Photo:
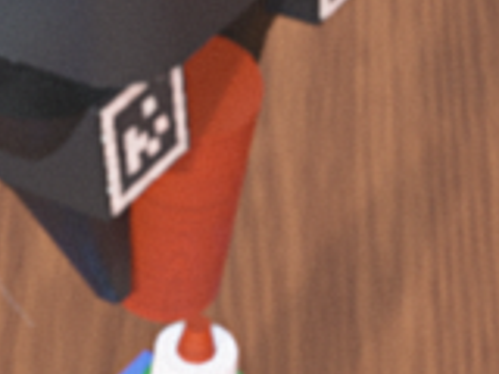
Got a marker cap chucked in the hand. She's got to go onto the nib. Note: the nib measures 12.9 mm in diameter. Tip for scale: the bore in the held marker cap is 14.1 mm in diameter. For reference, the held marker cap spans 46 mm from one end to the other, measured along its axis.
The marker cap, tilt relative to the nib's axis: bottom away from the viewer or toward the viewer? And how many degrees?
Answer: Away, 12 degrees
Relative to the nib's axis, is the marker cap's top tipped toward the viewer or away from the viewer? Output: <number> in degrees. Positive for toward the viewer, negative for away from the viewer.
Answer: 12
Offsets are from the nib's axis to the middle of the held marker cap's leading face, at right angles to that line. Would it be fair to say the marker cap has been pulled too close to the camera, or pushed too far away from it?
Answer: pushed
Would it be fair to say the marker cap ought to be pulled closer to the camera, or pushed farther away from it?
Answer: pulled
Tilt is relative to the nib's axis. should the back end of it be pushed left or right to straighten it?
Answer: left
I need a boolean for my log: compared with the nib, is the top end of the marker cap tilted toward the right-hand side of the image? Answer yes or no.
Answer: yes
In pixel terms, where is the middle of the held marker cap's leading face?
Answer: (164,274)
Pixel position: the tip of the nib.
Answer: (198,323)
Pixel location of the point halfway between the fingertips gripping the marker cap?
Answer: (159,253)
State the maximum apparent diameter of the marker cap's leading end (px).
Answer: 114 px
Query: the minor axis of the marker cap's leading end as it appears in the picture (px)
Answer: 95 px
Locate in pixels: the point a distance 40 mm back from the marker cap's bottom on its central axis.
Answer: (193,110)
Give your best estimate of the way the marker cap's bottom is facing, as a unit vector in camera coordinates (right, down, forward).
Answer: [0.02, 0.52, 0.85]
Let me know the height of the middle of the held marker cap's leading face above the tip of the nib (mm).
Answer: 6.2 mm
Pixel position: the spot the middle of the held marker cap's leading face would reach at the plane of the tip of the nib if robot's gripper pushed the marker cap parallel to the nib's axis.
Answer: (162,303)
